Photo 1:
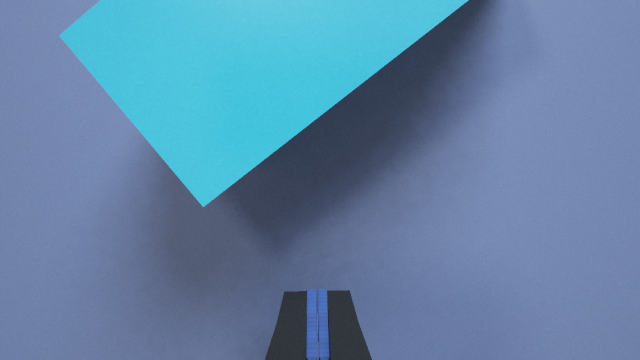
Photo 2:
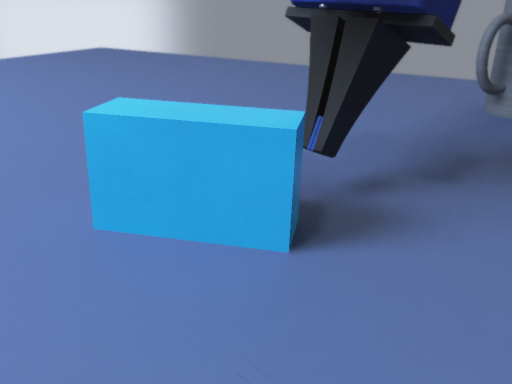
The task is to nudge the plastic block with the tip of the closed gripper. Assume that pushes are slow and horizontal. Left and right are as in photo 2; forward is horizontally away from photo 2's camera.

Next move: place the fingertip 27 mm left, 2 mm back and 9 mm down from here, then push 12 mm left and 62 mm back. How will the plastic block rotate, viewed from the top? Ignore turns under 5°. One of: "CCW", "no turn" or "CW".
CW
